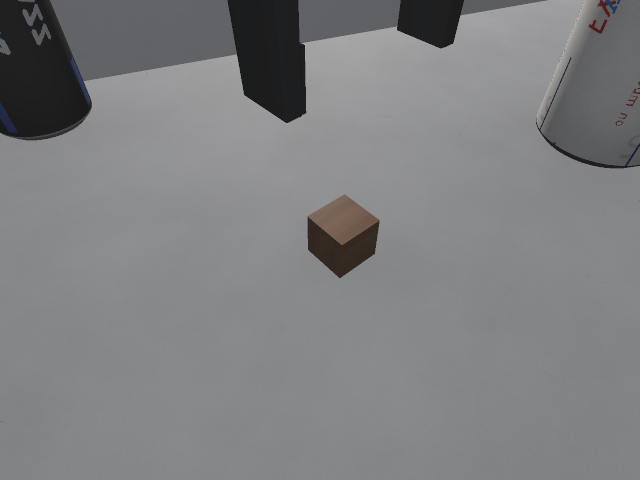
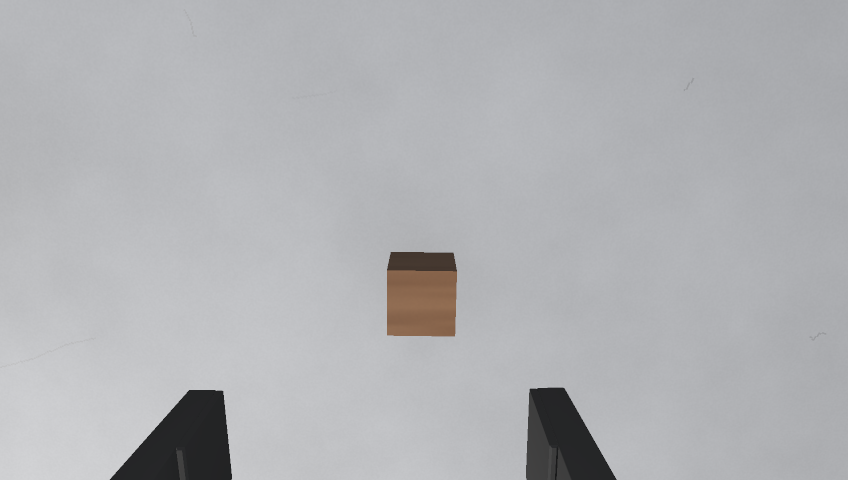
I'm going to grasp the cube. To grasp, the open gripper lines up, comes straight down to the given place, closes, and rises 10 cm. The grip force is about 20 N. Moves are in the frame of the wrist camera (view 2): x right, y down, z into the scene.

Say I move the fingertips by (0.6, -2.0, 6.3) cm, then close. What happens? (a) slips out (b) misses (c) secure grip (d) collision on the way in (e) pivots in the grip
c
